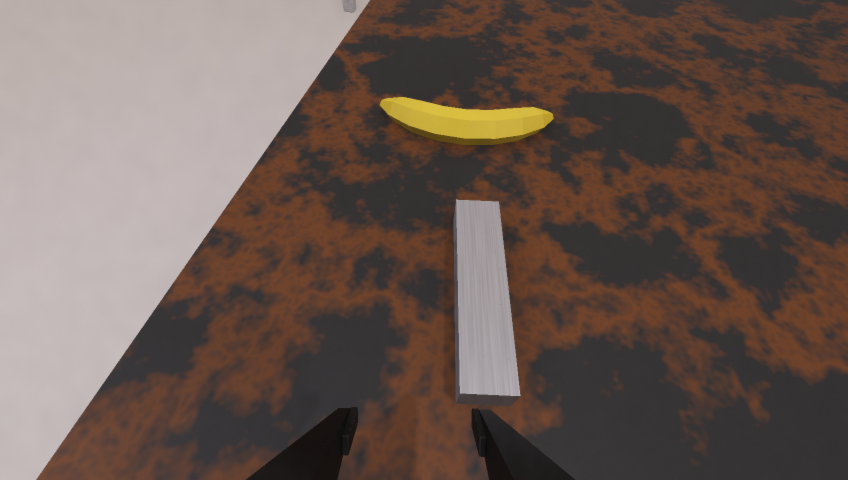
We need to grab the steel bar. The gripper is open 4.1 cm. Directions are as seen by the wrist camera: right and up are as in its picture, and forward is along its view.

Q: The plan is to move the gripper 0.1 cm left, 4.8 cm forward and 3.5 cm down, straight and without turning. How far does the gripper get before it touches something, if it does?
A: All the way

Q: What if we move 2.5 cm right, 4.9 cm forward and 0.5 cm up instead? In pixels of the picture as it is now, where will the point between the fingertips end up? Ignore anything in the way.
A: [467, 358]

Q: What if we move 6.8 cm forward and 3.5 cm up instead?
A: [417, 292]

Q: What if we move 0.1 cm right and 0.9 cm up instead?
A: [417, 390]
